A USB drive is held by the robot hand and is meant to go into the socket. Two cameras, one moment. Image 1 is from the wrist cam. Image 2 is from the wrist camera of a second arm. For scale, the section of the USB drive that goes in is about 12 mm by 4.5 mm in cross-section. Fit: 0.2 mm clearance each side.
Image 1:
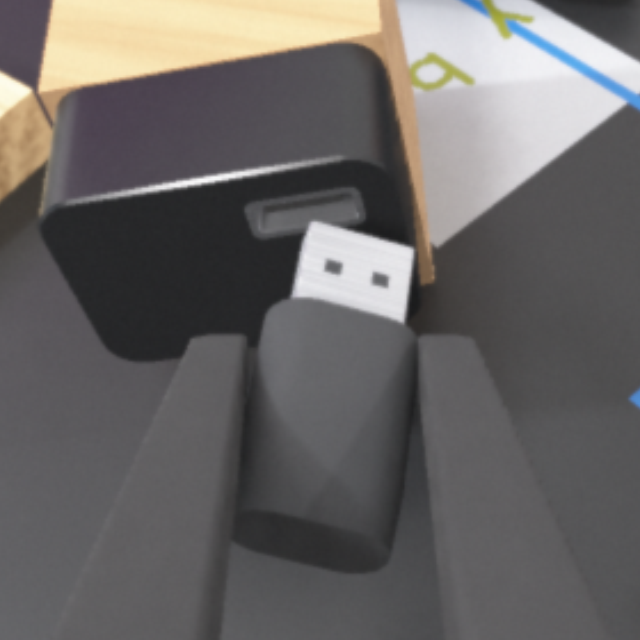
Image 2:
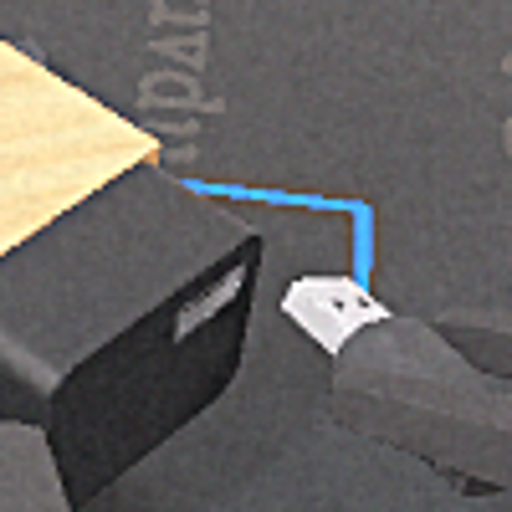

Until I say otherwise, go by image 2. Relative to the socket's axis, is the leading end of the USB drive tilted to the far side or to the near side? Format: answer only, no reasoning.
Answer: Far side
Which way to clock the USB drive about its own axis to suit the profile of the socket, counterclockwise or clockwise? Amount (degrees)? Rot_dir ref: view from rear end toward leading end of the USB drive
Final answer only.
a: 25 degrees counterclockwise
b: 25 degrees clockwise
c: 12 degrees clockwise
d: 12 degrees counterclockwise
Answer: a
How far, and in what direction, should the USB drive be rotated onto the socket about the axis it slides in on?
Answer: 25 degrees counterclockwise
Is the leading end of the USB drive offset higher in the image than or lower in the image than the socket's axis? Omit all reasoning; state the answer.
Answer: Higher
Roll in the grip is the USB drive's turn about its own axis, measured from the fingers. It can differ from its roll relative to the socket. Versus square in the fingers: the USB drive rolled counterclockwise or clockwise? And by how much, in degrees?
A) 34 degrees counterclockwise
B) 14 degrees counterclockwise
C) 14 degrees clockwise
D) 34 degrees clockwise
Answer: C
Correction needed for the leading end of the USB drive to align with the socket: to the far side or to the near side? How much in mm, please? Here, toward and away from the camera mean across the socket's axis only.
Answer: 0.3 mm to the near side
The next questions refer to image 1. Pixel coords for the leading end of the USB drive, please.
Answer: (358, 245)
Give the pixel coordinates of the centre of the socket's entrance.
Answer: (305, 213)
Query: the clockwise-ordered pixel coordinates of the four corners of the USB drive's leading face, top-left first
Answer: (311, 218), (415, 247), (403, 270), (302, 242)
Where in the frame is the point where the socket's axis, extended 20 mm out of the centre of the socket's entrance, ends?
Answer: (309, 344)
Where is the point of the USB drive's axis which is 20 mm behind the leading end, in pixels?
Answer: (332, 395)
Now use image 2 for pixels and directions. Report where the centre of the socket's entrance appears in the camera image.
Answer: (208, 302)
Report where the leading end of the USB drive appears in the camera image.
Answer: (314, 291)
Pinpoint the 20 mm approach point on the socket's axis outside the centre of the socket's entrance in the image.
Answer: (323, 380)
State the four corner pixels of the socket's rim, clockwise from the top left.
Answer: (181, 312), (239, 268), (234, 293), (177, 337)
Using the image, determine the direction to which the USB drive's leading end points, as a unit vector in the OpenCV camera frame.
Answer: [-0.57, -0.62, 0.55]
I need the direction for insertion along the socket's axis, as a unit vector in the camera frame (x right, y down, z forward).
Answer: [-0.71, -0.53, 0.47]
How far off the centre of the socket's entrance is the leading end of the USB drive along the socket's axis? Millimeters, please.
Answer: 11.6 mm
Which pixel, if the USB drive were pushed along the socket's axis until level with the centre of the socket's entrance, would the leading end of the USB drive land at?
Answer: (247, 247)
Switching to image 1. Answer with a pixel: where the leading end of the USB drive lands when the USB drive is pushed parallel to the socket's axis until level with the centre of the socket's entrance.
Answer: (354, 170)
